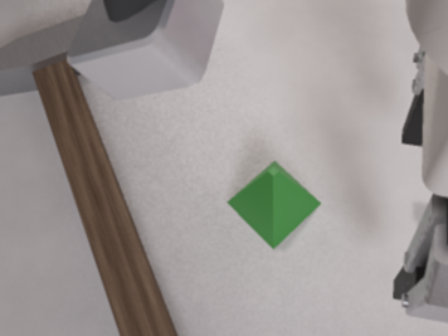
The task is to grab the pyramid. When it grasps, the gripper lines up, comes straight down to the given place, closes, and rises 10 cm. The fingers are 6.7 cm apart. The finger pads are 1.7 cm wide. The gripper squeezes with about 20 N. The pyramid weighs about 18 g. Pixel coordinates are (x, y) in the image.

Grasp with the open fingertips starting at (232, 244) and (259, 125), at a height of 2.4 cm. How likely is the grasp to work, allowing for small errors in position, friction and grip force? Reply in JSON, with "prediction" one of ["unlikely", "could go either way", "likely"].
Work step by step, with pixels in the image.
Way in: clear.
The fingers overlap it by 1.0 cm from their tips.
They meet a corner or a slope.
That's too steep for friction to hold.
Answer: {"prediction": "unlikely"}
